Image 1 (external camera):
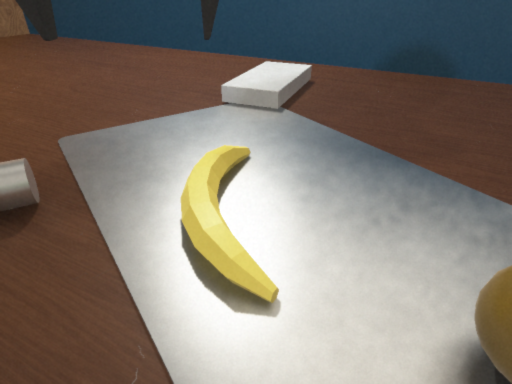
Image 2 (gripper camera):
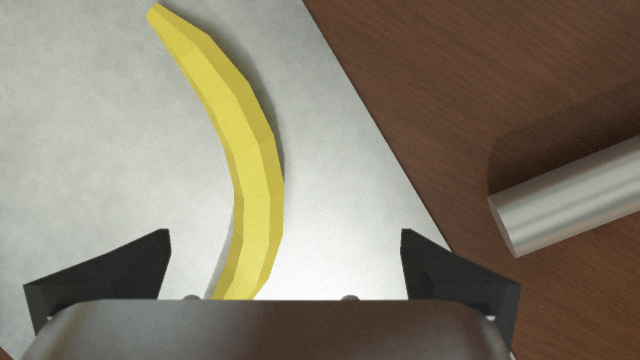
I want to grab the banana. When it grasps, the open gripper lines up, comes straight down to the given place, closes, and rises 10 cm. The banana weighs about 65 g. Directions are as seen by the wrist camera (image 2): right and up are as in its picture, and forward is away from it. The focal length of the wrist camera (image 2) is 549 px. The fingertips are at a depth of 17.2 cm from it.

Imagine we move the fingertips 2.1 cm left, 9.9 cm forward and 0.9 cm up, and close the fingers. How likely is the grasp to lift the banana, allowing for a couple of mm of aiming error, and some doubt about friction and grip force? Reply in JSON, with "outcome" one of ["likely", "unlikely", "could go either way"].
{"outcome": "unlikely"}

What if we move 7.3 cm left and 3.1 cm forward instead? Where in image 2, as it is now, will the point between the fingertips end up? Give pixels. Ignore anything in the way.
(92, 231)

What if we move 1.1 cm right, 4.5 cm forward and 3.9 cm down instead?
(319, 326)
